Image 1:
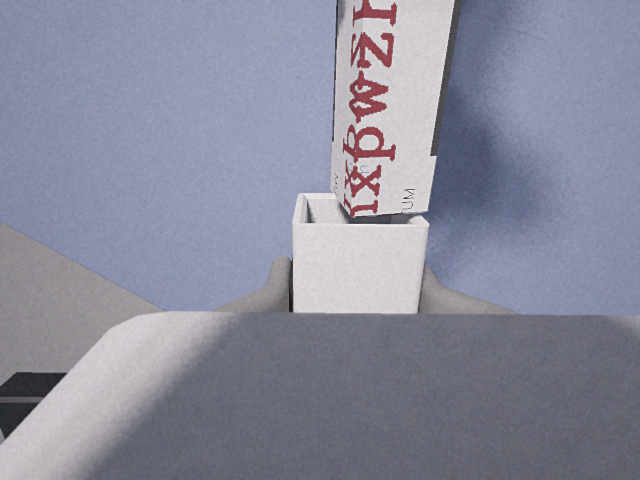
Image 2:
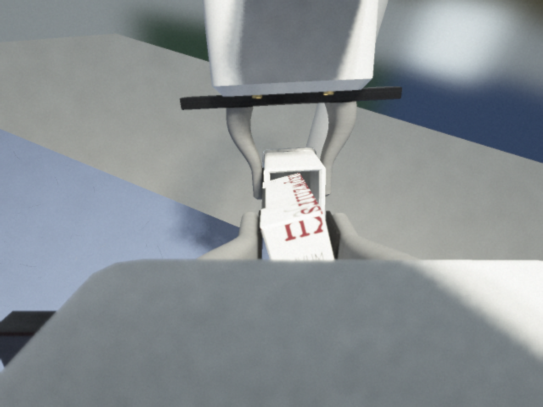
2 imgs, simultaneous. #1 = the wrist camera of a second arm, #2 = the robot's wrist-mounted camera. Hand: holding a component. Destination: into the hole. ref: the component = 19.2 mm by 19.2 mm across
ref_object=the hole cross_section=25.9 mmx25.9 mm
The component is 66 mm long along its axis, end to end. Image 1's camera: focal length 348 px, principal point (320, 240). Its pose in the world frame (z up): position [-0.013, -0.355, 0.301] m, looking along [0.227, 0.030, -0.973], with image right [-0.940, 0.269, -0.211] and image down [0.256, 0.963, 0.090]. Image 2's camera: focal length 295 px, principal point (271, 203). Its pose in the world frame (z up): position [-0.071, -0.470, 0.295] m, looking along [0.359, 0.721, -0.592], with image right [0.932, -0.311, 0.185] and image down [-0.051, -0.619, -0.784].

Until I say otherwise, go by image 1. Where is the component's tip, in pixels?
(375, 202)
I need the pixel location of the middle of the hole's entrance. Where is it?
(354, 207)
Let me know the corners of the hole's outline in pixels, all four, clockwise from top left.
(307, 194), (393, 196), (416, 223), (304, 221)
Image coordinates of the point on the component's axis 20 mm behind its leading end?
(382, 121)
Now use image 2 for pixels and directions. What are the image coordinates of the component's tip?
(285, 195)
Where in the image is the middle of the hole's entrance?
(295, 196)
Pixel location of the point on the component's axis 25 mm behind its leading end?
(289, 209)
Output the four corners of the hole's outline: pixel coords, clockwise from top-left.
(269, 173), (319, 171), (319, 217), (271, 219)
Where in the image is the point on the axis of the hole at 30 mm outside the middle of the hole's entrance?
(301, 220)
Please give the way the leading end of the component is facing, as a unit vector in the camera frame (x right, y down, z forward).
[-0.01, -0.27, 0.96]
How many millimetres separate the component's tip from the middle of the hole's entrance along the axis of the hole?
1.8 mm
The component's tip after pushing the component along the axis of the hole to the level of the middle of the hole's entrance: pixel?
(285, 193)
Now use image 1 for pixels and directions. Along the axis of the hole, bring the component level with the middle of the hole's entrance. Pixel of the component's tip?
(374, 209)
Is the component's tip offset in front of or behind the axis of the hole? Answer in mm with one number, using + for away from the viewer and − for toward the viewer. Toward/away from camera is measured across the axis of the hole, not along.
-0.8
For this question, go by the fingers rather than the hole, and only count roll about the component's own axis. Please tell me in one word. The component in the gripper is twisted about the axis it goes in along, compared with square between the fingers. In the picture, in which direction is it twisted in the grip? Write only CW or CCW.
CCW
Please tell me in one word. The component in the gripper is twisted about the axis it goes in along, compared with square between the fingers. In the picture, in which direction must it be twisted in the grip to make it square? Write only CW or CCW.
CW
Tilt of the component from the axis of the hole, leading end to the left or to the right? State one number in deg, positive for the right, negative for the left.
-1
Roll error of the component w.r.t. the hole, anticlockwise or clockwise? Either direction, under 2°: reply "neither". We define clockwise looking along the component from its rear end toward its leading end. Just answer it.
Anticlockwise
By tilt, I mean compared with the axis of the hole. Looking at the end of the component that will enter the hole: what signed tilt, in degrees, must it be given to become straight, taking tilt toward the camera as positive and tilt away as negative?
6°
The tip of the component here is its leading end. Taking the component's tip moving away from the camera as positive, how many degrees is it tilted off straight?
6°
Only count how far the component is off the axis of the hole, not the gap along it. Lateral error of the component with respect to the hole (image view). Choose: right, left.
Right
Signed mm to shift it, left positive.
5.2 mm
